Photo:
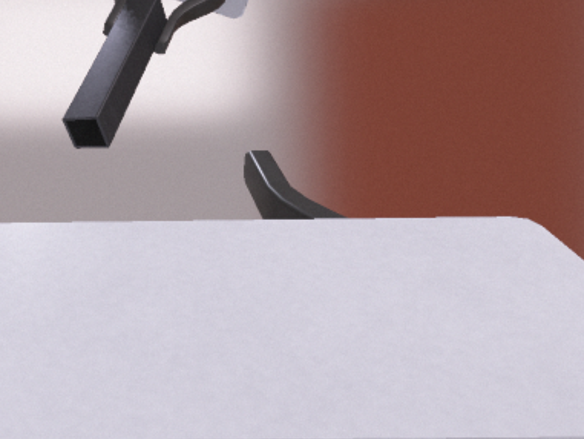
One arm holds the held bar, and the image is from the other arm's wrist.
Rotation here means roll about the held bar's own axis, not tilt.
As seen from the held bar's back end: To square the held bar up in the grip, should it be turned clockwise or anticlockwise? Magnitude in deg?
29° anticlockwise
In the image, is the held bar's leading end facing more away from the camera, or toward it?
toward
